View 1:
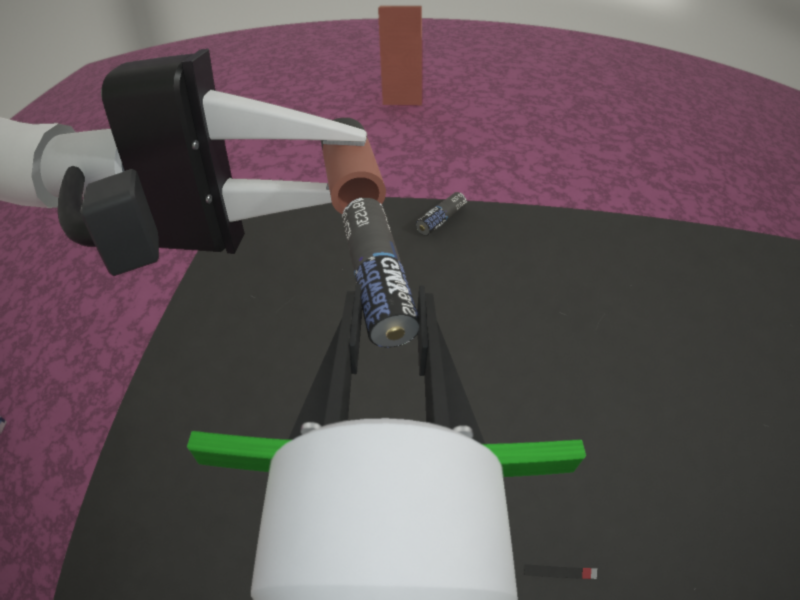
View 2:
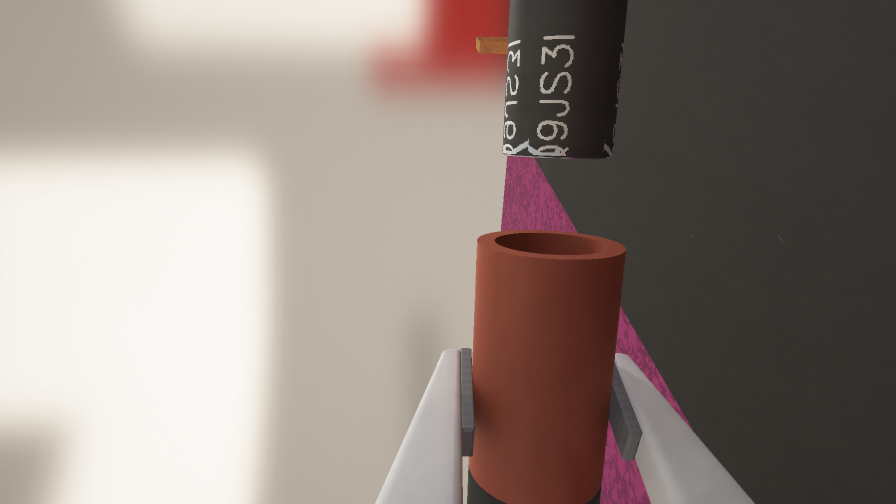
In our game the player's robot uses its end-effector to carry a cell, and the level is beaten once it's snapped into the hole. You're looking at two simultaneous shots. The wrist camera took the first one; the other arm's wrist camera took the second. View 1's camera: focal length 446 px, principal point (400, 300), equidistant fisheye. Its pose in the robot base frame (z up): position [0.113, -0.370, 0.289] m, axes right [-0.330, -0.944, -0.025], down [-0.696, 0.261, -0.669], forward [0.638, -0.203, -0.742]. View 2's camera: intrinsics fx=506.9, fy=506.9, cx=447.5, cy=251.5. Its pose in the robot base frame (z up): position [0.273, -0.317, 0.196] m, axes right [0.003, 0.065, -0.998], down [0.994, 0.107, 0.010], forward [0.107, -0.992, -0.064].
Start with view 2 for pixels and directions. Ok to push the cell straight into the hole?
Yes. It's lined up and straight, so guide it straight in.
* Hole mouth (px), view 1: (358, 195)
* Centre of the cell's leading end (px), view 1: (363, 214)
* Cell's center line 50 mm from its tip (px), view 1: (386, 299)
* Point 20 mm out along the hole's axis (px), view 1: (365, 221)
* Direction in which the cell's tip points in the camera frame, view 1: [-0.22, -0.74, 0.64]
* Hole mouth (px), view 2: (549, 242)
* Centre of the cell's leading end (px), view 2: (556, 156)
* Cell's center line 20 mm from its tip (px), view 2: (565, 30)
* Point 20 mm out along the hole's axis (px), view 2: (557, 126)
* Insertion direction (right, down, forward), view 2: [-0.02, 0.98, 0.22]
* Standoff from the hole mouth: 15 mm
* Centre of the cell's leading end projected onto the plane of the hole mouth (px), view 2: (550, 243)
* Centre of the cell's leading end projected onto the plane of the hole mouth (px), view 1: (358, 195)
